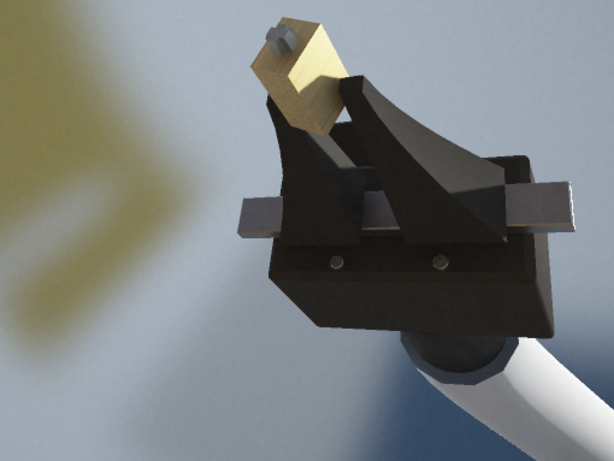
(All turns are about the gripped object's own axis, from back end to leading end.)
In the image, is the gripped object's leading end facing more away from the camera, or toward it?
toward
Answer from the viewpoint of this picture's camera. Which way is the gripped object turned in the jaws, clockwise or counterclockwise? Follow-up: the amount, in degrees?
24° clockwise
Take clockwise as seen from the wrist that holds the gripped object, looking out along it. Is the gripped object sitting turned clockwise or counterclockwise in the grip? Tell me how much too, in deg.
24° counterclockwise
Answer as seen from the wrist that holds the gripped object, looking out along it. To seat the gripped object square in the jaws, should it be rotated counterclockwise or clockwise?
clockwise
